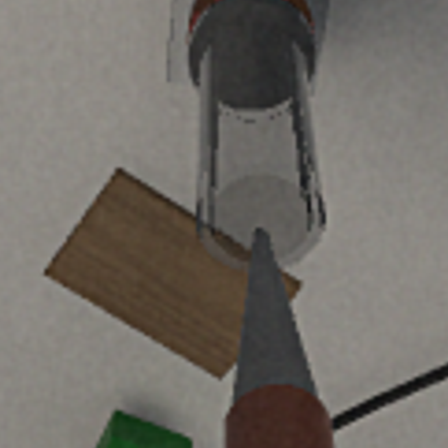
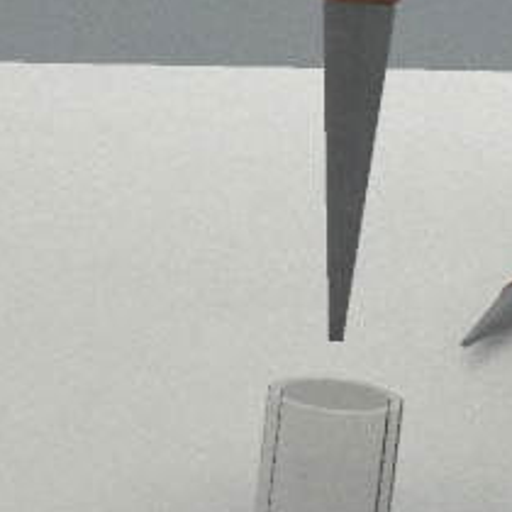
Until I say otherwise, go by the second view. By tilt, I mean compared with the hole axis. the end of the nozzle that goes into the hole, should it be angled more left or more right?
left

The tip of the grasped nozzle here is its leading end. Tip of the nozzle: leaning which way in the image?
Right

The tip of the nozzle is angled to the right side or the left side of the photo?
It is angled to the right side.

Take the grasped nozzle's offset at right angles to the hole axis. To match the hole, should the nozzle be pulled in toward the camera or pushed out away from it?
Pulled in

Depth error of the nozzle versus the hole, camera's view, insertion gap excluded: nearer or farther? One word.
farther

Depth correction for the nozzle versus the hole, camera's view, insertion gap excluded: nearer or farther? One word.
nearer

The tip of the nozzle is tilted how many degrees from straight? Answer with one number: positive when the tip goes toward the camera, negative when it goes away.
+7°

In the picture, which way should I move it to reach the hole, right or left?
right
